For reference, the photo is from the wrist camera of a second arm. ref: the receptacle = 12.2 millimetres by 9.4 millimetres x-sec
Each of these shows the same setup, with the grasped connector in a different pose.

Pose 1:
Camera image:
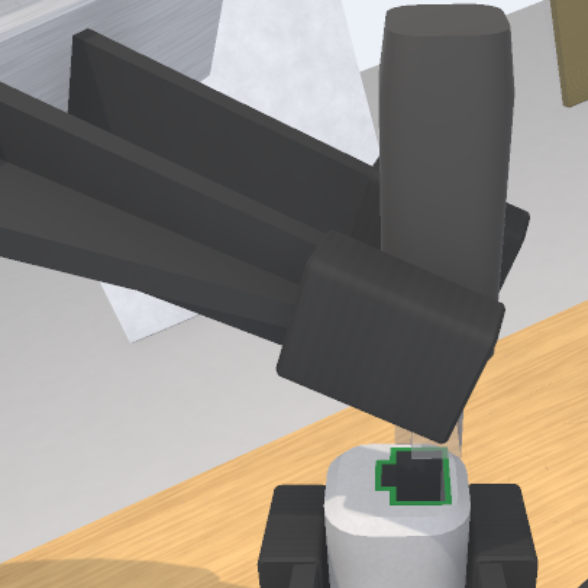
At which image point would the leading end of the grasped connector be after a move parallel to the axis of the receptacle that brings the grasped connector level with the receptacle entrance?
(432, 492)

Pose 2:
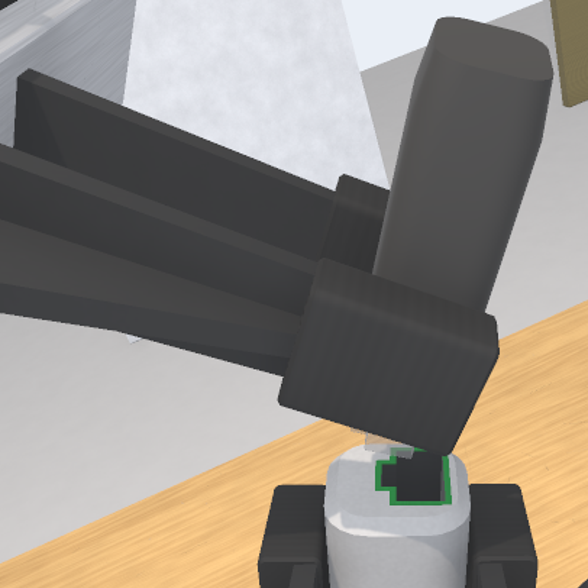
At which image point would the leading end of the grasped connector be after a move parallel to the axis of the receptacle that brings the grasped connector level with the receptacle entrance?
(390, 481)

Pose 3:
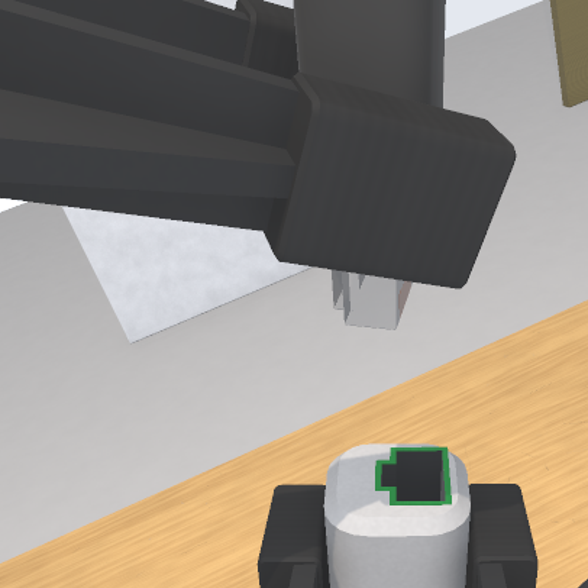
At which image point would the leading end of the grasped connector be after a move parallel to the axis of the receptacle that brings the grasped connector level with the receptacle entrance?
(383, 474)

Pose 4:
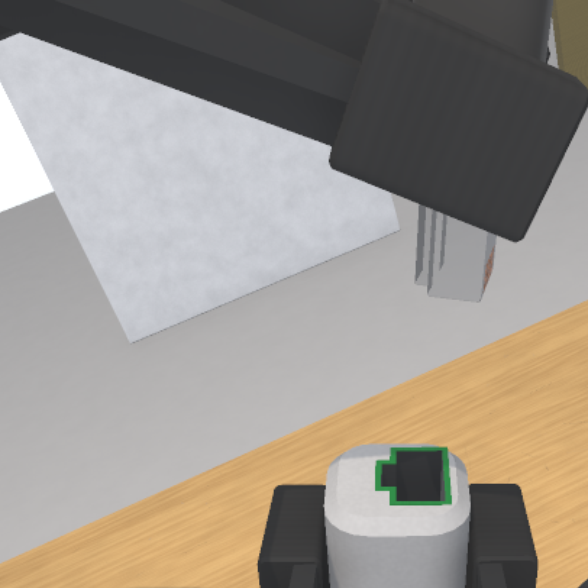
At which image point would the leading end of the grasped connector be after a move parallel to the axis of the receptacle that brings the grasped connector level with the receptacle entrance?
(451, 474)

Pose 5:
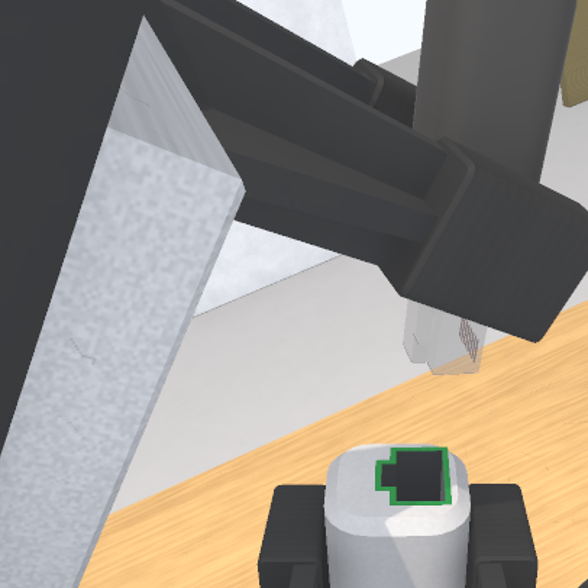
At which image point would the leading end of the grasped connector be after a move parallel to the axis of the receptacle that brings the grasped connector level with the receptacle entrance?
(440, 452)

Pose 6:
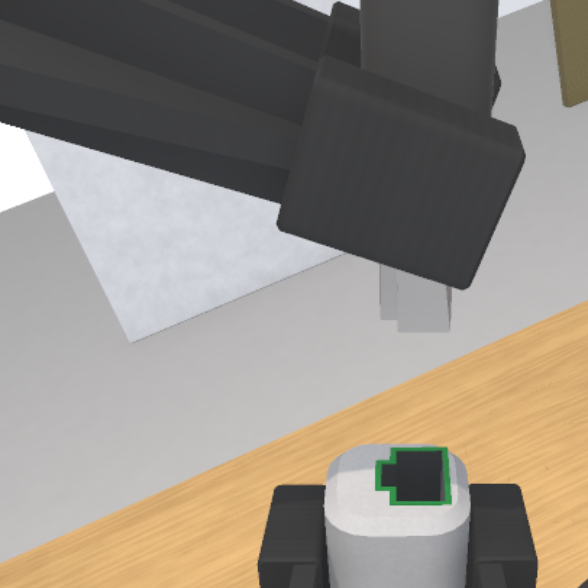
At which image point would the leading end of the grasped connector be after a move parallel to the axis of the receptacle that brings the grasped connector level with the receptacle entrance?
(419, 475)

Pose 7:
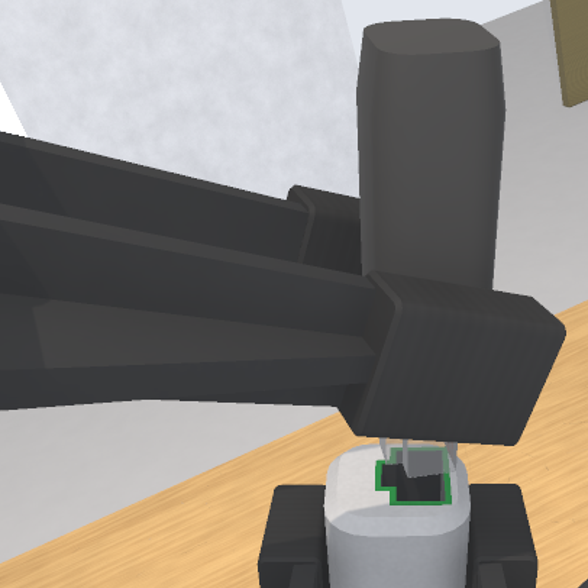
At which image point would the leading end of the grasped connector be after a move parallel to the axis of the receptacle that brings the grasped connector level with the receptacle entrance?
(421, 503)

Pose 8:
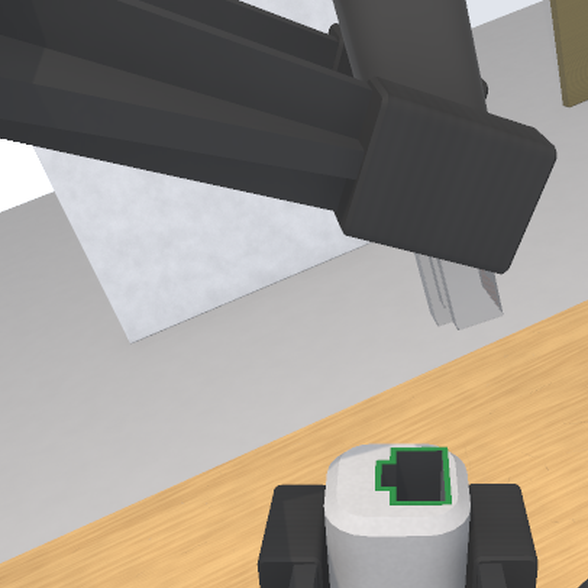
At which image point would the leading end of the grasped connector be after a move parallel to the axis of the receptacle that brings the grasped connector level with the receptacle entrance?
(463, 431)
